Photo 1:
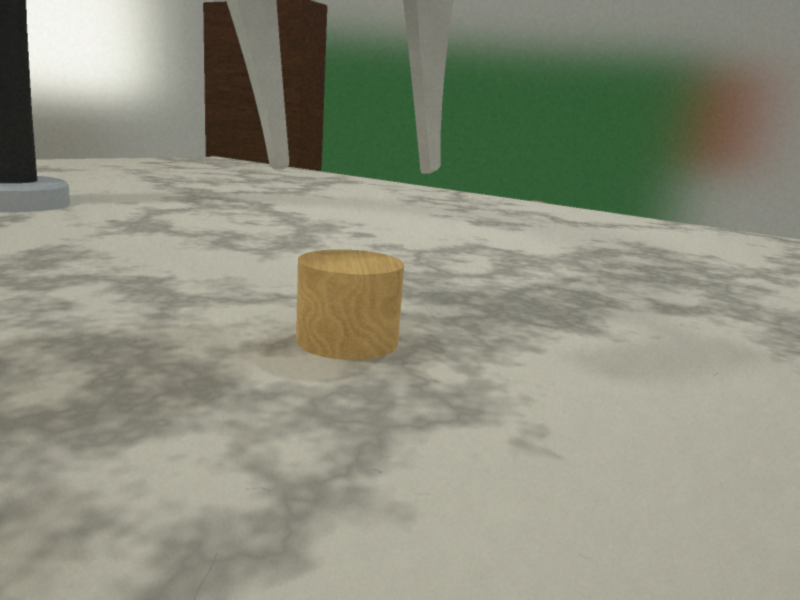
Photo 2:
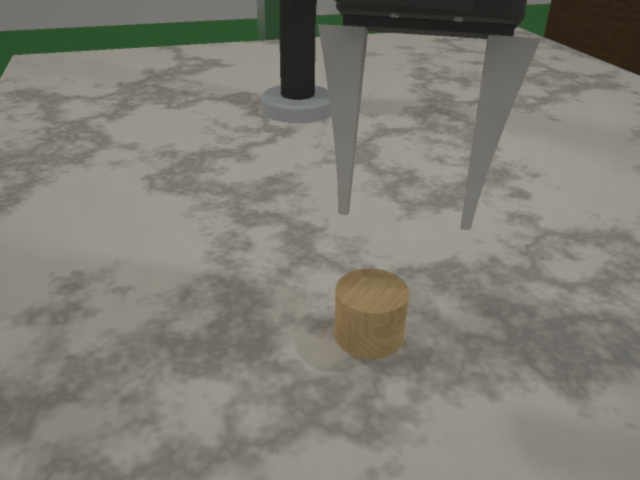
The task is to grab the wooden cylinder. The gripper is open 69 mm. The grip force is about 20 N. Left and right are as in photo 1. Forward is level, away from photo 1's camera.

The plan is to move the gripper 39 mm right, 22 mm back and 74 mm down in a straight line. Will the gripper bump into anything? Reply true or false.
true
